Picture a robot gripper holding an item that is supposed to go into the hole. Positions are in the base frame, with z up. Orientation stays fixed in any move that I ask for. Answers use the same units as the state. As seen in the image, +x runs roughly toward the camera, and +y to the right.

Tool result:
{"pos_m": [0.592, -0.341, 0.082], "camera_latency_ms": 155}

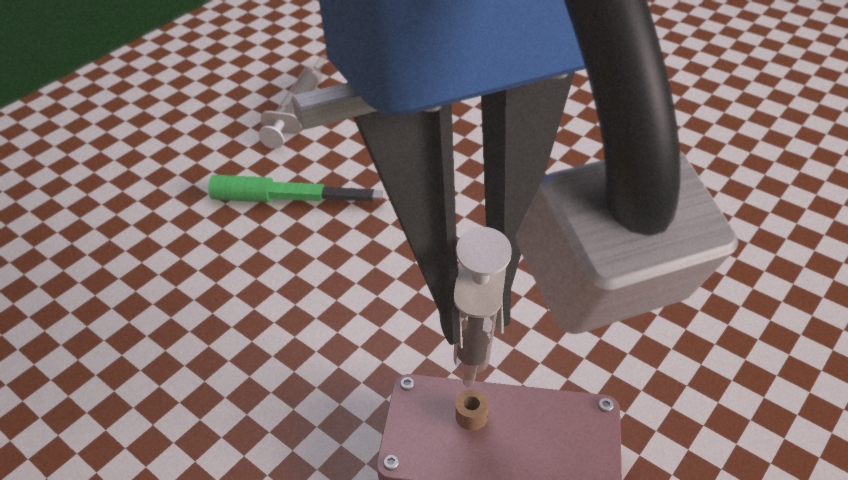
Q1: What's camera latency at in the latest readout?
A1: 155 ms
